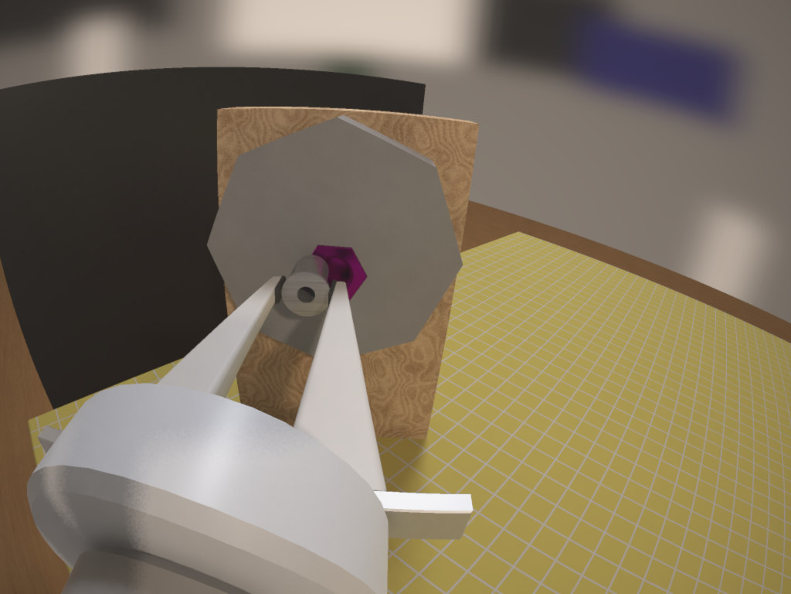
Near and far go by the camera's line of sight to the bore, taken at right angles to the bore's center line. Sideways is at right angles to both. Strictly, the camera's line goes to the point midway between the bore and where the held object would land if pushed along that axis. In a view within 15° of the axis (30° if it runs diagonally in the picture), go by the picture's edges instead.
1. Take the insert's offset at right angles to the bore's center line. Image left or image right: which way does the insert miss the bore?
Image left

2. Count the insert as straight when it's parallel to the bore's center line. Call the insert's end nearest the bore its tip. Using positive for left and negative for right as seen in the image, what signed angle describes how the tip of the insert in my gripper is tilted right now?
5°
